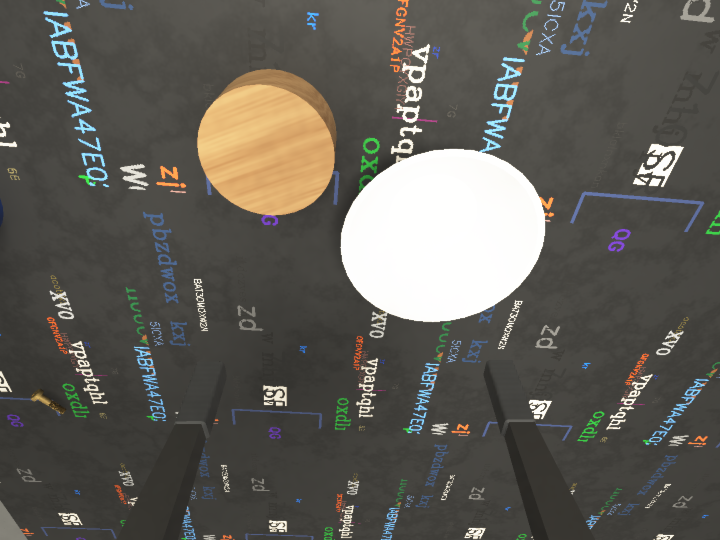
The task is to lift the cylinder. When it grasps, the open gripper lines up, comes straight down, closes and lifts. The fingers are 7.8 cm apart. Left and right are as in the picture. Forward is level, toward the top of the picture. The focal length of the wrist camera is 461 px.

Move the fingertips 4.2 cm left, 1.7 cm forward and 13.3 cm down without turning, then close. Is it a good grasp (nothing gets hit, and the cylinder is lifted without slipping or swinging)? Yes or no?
Yes

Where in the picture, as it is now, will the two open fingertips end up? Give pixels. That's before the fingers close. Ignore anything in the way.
(196, 150) and (349, 150)

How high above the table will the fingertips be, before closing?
1.2 cm
